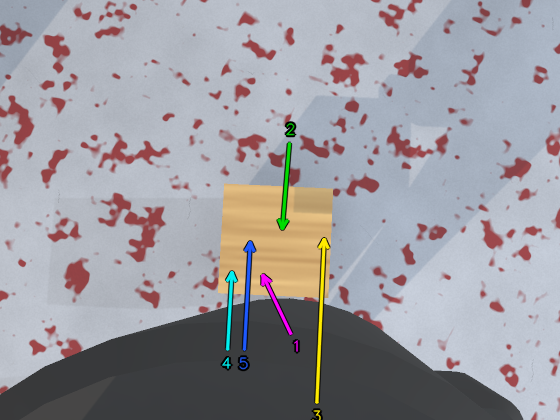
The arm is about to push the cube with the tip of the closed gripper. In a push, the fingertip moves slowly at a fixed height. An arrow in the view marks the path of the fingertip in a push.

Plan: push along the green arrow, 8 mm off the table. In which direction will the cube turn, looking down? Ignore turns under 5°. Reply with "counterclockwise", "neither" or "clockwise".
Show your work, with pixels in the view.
The push goes from [289, 143] to [282, 228].
In the view, it goes mostly down.
The center of mass is at [279, 243].
The push's line passes through the center of mass.
Pushing down, through the center of mass, slides it with almost no turn.
Answer: neither
